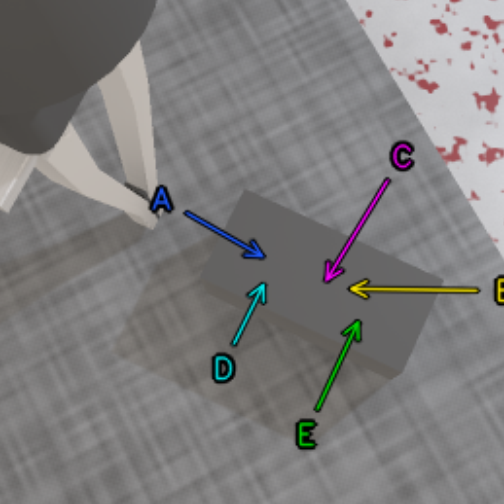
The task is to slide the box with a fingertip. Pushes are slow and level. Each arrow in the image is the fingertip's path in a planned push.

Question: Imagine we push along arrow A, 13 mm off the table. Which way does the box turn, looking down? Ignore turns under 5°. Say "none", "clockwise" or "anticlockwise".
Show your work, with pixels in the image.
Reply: The push goes from (186, 213) to (262, 256).
In the image, it goes mostly right.
The center of mass is at (319, 287).
The push's line passes through the center of mass.
Pushing right, through the center of mass, slides it with almost no turn.
Answer: none
